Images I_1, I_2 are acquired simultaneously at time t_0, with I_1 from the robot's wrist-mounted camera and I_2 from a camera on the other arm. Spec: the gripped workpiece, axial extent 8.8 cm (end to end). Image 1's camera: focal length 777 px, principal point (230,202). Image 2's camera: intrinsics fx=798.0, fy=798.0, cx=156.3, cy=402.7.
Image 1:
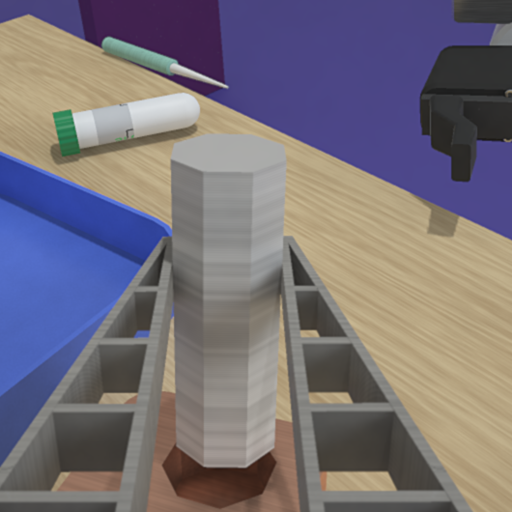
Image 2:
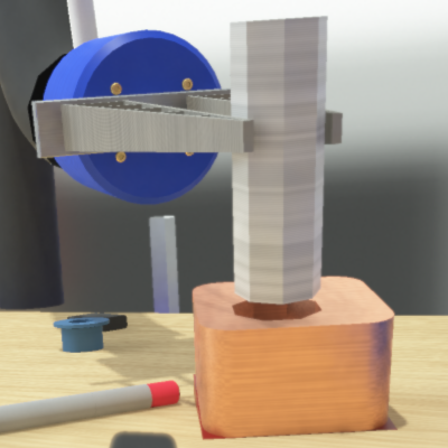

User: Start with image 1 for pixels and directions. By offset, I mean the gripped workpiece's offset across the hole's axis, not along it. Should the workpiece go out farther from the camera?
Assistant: No
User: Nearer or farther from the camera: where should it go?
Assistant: nearer
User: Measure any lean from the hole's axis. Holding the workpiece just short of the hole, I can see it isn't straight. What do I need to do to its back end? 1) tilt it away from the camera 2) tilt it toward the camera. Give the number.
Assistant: 2
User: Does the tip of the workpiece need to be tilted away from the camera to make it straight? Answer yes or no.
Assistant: yes
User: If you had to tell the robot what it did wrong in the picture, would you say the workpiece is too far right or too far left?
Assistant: I'd say it's too far right.
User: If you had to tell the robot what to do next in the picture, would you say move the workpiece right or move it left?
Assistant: I'd say move it left.
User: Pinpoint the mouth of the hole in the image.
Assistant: (219,463)
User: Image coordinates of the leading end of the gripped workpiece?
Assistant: (225,433)
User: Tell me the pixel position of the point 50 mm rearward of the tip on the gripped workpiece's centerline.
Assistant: (227,283)
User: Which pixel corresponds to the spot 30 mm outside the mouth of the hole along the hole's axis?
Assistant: (217,381)
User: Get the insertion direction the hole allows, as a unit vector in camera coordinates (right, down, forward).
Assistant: [0.01, 0.90, 0.43]
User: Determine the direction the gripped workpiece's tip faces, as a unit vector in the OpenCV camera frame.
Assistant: [-0.01, 0.92, 0.40]
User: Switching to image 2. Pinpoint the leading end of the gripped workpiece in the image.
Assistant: (277,291)
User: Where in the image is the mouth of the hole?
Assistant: (276,307)
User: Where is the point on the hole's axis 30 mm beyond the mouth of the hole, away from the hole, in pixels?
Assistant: (276,225)
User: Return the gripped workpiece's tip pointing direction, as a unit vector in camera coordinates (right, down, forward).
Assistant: [0.06, 0.90, 0.42]
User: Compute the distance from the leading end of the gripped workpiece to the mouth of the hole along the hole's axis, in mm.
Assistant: 7.6 mm
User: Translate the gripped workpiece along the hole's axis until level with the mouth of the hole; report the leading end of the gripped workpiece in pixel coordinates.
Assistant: (277,311)
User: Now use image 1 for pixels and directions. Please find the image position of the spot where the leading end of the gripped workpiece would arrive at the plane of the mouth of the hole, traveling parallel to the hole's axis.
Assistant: (225,452)
